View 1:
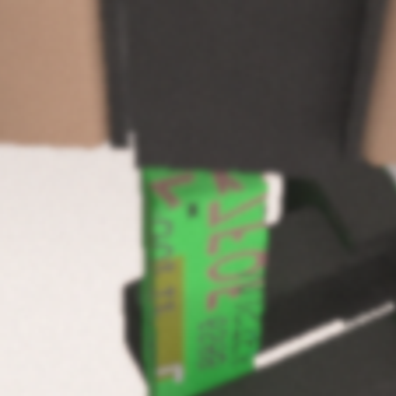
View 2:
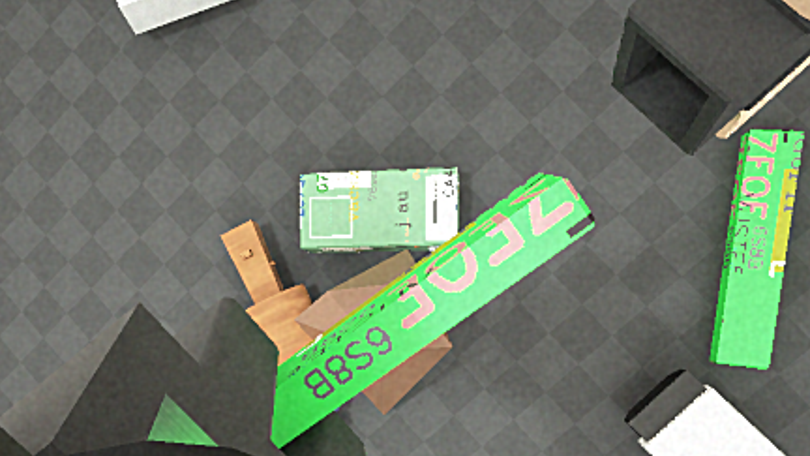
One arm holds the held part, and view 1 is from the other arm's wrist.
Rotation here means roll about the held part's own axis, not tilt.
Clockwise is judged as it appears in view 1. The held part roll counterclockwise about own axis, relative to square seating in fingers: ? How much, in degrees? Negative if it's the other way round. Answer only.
-9
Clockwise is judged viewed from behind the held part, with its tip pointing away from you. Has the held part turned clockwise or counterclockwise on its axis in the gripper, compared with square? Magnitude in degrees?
Counterclockwise, 9°
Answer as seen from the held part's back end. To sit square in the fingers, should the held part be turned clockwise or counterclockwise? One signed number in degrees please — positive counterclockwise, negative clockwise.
-9
